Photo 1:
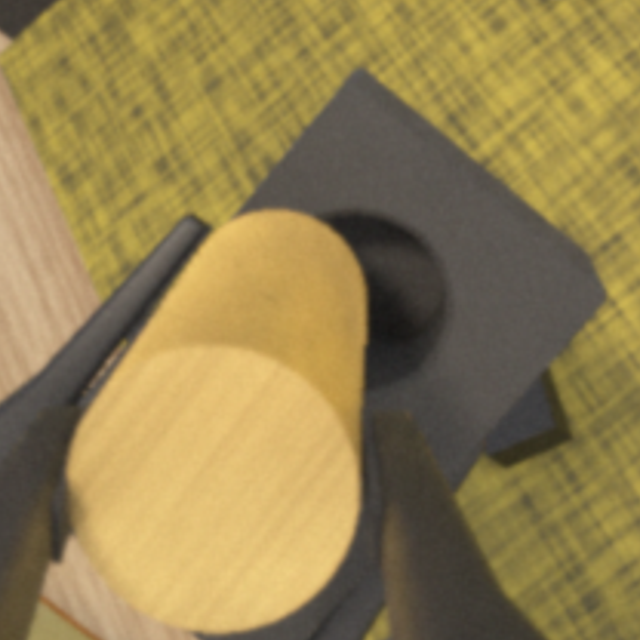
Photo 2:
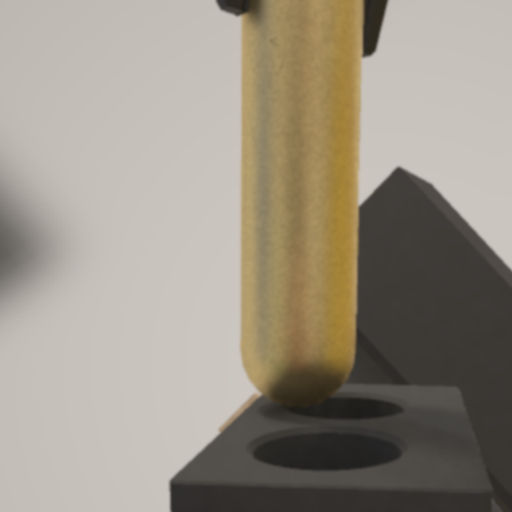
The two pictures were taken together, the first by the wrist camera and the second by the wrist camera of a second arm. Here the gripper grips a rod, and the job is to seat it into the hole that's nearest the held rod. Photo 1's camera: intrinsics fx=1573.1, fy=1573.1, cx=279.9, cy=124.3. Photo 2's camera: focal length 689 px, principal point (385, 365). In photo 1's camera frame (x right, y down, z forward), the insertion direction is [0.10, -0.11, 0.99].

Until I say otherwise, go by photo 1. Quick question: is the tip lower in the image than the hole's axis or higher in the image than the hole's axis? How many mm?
Higher, 3.2 mm
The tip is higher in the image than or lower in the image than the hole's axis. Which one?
Higher
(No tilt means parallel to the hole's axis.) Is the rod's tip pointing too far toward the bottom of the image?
Yes
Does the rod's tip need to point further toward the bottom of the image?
No
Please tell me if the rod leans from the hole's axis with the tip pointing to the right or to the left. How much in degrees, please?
Left, 2°
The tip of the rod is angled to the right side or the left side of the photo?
It is angled to the left side.
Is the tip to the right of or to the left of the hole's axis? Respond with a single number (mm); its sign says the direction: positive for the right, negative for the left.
-11.2
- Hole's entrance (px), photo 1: (355, 305)
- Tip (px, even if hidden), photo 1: (280, 283)
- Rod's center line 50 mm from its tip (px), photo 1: (254, 360)
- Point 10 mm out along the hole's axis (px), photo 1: (352, 320)
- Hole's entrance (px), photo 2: (346, 404)
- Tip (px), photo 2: (297, 405)
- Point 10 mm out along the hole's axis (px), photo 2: (346, 362)
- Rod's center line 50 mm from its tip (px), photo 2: (300, 179)
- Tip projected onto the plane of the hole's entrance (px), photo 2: (297, 407)
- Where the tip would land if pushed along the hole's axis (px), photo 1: (280, 282)
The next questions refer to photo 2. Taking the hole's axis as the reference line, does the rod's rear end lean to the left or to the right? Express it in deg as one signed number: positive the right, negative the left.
1
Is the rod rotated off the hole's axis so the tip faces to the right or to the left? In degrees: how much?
Left, 1°
